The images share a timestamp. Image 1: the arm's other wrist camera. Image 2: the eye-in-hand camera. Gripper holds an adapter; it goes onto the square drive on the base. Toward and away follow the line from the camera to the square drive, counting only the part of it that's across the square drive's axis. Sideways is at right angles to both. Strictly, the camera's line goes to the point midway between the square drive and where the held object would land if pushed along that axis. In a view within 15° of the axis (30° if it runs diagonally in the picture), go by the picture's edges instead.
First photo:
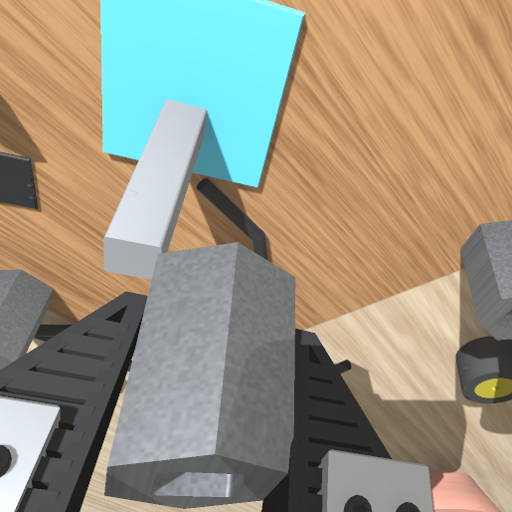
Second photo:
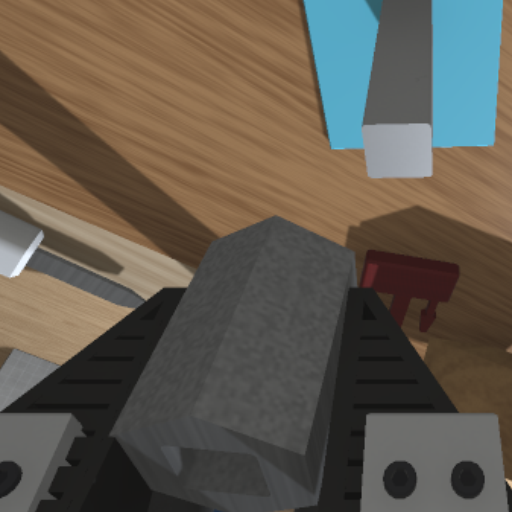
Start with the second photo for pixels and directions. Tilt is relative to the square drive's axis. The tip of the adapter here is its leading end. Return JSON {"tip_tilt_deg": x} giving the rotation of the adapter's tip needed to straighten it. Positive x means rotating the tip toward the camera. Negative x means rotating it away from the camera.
{"tip_tilt_deg": 2}
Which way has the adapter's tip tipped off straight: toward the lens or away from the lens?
Away from the lens, by 2°.
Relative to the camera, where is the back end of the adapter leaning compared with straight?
Toward the camera
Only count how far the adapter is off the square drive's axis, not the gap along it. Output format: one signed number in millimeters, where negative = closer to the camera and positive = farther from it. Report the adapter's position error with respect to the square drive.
21
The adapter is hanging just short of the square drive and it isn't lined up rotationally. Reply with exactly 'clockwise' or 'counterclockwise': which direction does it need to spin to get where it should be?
counterclockwise
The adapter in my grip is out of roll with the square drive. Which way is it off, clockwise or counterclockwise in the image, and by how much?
Clockwise, by 3°.
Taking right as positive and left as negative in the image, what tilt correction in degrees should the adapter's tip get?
-4°
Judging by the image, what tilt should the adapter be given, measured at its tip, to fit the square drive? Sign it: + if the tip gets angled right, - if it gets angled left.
-4°
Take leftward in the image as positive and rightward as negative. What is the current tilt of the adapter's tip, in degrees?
-4°
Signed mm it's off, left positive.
16 mm
